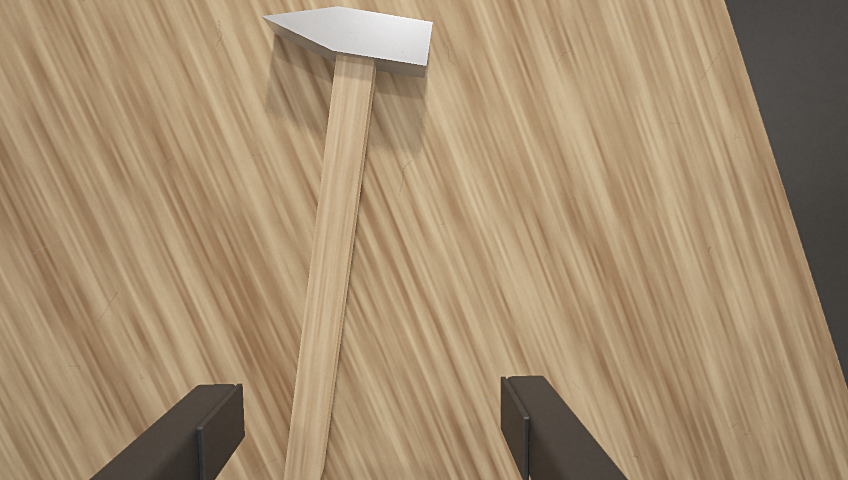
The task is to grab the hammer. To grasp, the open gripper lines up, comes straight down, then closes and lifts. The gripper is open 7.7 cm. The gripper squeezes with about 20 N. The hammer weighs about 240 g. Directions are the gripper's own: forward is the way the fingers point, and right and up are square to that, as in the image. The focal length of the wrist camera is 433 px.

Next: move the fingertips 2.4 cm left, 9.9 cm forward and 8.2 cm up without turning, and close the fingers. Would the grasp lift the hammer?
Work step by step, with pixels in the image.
Open fingertips: [260, 163] and [411, 163]
Their height above the table: 0.9 cm
Way in: clear.
The fingers overlap it by 0.7 cm from their tips.
Width at the pads: 2.1 cm
Once gripped, the pads press on it head-on.
Weight: about 240 g
Center of mass: [359, 79], 4.3 cm horizontally from the middle of where it's gripped
The pads can hold that.
Answer: Yes.
